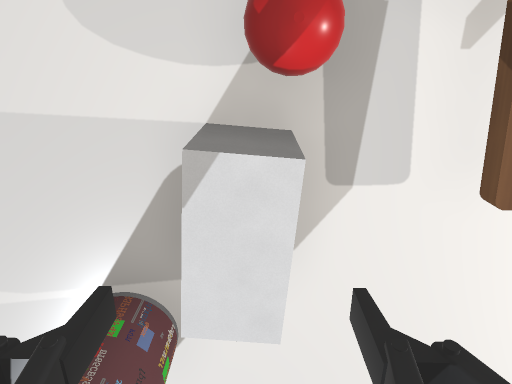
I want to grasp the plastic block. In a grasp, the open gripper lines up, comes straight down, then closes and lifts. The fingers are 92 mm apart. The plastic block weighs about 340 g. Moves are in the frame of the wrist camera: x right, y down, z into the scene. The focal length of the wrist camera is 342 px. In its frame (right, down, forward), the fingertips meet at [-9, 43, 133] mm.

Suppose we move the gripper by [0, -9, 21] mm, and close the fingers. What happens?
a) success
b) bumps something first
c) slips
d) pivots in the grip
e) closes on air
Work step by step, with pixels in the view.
Open fingertips: [132, 266] and [336, 268]
Their height above the table: 79 mm
Way in: clear.
Between the pads: nothing. They close 10 mm short of it.
Answer: e

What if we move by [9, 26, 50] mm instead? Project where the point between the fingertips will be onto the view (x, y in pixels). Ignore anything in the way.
[255, 321]

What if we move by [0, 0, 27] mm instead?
[236, 284]

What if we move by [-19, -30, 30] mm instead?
[197, 219]

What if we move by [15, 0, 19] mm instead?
[268, 289]

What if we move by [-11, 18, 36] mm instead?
[215, 315]

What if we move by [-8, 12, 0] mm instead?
[212, 335]

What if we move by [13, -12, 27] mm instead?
[264, 258]

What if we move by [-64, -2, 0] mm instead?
[67, 297]
